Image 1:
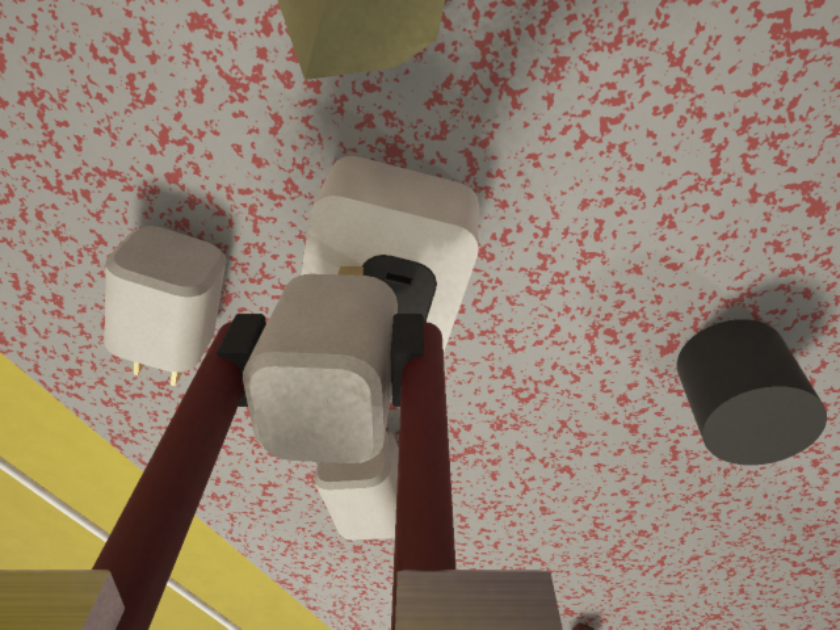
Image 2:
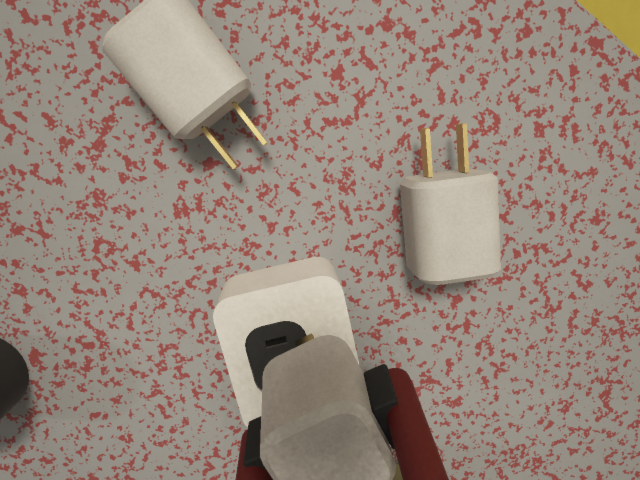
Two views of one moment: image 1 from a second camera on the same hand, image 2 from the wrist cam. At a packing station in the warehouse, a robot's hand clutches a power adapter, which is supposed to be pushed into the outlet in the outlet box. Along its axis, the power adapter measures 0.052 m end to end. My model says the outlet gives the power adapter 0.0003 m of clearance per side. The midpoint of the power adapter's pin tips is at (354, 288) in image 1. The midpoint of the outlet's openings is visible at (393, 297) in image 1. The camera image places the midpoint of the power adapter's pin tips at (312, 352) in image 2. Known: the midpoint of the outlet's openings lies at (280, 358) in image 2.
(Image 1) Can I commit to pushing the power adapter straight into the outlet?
No. Swing the power adapter's rear end 4° away from the viewer, pivoting on its tip. Roll it 14° clockwise, as seen from its rear end. Shift the power adapter 11.2 mm to the right. Then slide it straight in.

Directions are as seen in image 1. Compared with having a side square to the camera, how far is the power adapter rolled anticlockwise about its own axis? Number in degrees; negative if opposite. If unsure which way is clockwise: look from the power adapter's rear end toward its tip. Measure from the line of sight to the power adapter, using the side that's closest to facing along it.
+18

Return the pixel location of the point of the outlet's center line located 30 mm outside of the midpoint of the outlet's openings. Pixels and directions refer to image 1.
(379, 370)

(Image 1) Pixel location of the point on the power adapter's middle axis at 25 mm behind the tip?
(337, 340)

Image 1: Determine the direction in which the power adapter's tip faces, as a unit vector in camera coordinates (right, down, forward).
[0.07, -0.54, 0.84]

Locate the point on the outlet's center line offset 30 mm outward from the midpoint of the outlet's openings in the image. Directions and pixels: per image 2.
(279, 408)

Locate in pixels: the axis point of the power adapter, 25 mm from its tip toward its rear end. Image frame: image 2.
(319, 397)

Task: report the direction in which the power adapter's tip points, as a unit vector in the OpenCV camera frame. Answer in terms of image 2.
[-0.10, -0.29, 0.95]

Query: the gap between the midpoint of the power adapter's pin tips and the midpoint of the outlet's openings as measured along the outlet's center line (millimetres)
0.7

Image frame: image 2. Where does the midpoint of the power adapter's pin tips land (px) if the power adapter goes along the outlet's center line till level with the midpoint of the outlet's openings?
(312, 352)

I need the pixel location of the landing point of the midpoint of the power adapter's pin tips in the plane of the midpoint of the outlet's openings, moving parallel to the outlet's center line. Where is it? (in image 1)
(354, 287)

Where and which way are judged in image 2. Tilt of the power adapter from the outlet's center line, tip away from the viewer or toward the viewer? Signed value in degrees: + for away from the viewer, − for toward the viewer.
-4

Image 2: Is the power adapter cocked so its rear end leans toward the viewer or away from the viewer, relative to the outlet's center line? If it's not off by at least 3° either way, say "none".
away
